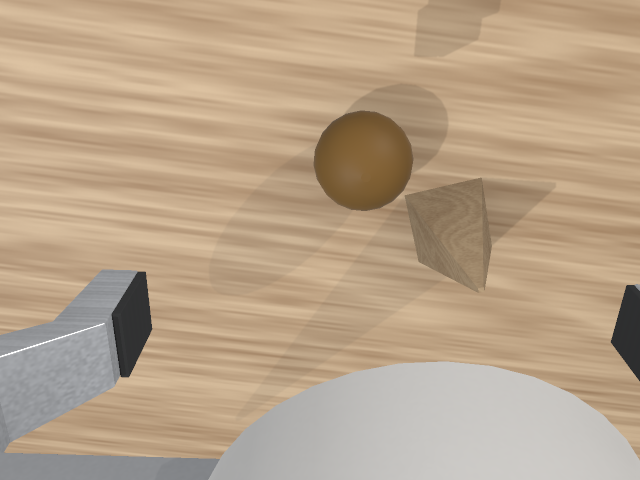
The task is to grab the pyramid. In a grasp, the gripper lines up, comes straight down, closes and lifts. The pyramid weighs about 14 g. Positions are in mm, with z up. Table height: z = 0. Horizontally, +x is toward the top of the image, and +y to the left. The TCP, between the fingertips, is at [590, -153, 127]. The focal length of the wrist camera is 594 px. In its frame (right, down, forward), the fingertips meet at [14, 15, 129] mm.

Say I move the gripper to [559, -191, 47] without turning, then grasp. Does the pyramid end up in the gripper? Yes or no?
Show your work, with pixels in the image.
Open fingertips: [323, 264] and [606, 271]
Their height above the table: 47 mm
Way in: clear.
The fingers overlap it by 13 mm from their tips.
Width at the pads: 10 mm
Once gripped, the pads press on it about 15° from head-on.
Weight: about 14 g
Center of mass: [456, 236], 0 mm horizontally from the middle of where it's gripped
The pads can hold that.
Answer: Yes

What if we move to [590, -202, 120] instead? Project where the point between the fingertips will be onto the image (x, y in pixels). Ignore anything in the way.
[593, 292]

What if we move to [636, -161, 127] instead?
[436, 96]

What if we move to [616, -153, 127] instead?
[389, 198]
